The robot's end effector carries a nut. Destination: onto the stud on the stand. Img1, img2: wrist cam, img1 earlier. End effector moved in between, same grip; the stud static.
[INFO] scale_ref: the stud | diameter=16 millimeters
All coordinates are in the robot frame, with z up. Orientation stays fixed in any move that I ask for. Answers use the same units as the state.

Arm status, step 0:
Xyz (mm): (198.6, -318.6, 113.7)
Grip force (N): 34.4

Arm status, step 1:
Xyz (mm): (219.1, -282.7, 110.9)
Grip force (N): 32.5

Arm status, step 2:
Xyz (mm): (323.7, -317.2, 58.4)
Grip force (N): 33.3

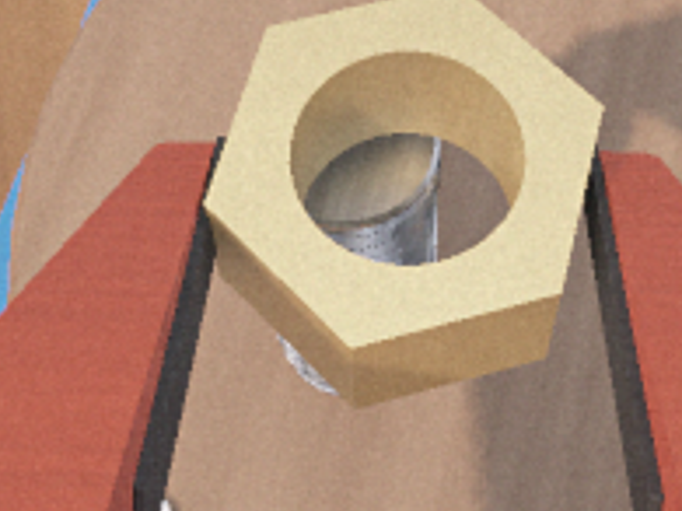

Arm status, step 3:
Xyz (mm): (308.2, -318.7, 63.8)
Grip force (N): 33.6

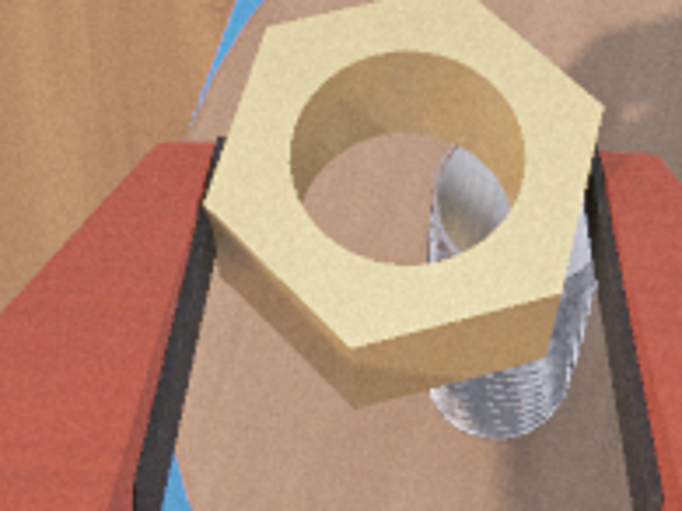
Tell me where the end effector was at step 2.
(323.7, -317.2, 58.4)

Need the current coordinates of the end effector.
(308.2, -318.7, 63.8)

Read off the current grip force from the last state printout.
33.6 N
